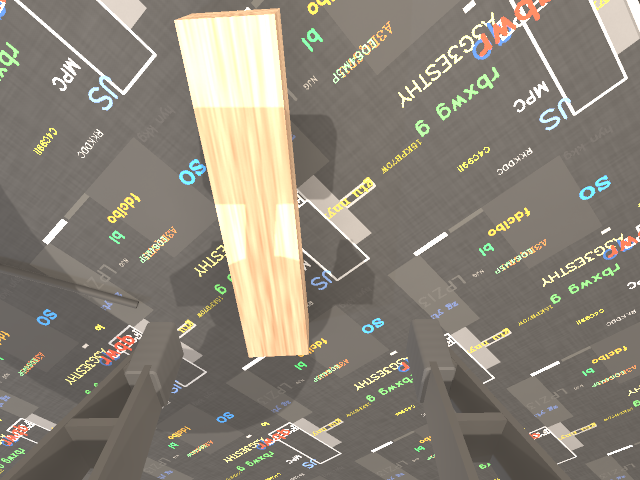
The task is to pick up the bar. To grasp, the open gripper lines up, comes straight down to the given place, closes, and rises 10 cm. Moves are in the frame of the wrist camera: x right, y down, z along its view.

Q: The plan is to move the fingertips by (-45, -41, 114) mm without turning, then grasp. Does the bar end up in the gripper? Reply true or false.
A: false

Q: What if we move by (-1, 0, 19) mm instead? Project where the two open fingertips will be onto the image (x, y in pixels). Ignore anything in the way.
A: (195, 325) and (392, 322)

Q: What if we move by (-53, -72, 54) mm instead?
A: (99, 139) and (257, 138)

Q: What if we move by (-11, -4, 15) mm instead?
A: (163, 314) and (366, 312)
